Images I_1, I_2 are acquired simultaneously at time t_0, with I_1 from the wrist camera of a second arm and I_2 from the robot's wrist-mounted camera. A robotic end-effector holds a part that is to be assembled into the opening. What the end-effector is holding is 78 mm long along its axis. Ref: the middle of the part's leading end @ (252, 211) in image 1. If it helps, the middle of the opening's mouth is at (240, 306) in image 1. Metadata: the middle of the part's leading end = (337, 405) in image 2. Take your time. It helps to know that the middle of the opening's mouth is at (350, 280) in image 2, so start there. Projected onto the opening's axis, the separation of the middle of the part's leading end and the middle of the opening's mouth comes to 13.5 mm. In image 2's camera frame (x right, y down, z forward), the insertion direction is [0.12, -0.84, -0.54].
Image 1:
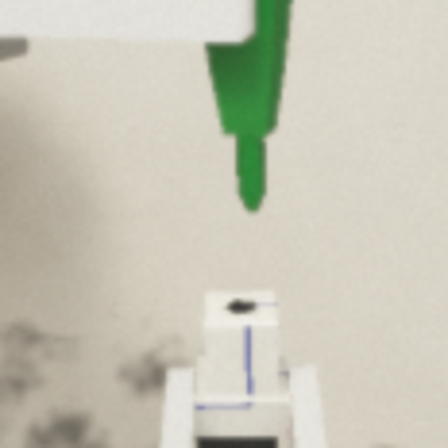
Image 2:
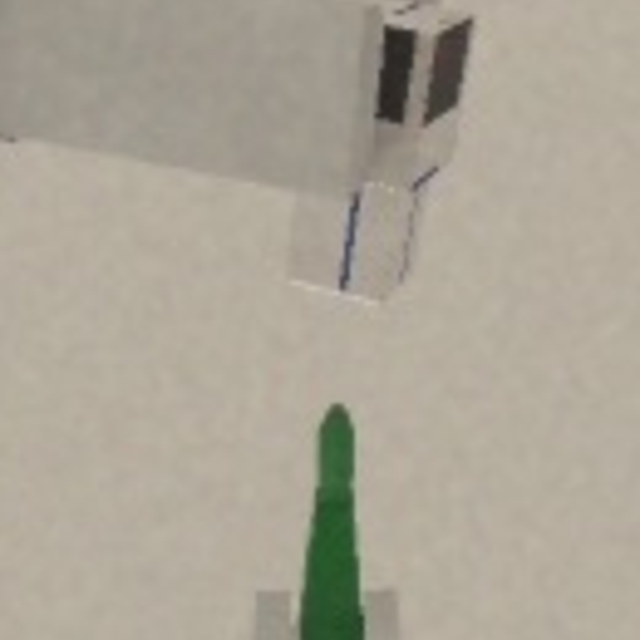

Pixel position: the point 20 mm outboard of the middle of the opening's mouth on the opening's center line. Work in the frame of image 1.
(238, 163)
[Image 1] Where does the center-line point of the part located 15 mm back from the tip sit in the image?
(248, 91)
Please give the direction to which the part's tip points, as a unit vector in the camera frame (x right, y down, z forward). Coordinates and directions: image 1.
[0.04, 0.91, 0.42]
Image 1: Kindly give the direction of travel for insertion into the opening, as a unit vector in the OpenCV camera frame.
[0.02, 0.85, 0.53]
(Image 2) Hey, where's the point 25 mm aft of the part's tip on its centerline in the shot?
(330, 625)
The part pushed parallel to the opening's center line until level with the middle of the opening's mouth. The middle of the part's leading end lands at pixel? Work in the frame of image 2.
(356, 275)
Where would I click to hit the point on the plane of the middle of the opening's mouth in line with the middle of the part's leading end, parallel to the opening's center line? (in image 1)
(253, 306)
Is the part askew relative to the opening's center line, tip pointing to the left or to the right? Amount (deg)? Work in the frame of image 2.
left, 6°
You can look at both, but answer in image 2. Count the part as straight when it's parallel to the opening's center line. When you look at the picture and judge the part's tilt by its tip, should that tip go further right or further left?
The tip should go further right.
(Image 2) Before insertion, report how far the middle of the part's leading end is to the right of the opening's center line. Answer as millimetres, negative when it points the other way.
+0.5
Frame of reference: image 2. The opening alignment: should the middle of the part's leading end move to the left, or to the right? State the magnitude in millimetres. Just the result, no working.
left, 0.5 mm
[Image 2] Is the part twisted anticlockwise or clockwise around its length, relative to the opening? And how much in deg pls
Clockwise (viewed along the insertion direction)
Hard to tell from this view: probably between 43° clockwise and 9° clockwise. I'd look again from closer, or from another side.
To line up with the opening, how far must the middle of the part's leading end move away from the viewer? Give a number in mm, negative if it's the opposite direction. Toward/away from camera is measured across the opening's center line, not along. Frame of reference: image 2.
-1.6
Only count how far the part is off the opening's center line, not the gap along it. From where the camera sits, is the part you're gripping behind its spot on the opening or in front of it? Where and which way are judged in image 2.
Behind
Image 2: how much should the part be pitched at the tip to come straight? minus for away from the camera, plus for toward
+3°
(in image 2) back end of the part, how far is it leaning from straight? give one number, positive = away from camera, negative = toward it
-3°
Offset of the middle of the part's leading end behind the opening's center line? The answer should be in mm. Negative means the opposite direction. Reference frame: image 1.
+0.1
